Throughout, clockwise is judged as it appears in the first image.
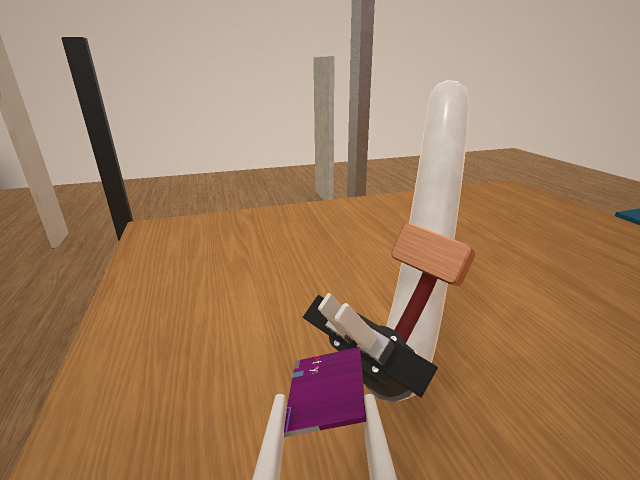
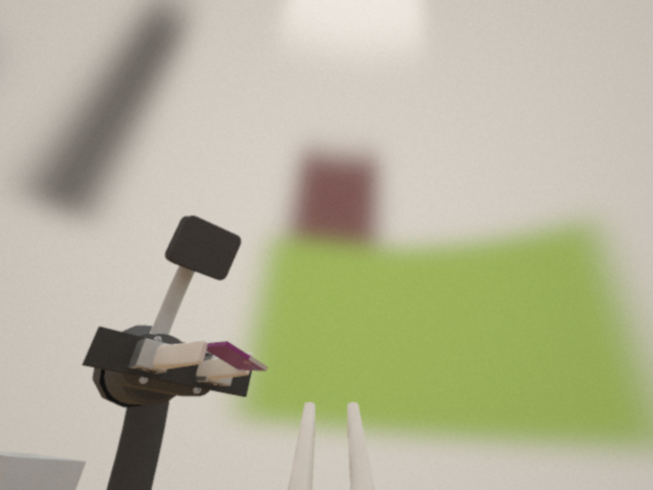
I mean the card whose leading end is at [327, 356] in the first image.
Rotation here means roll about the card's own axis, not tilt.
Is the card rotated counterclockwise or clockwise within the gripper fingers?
counterclockwise
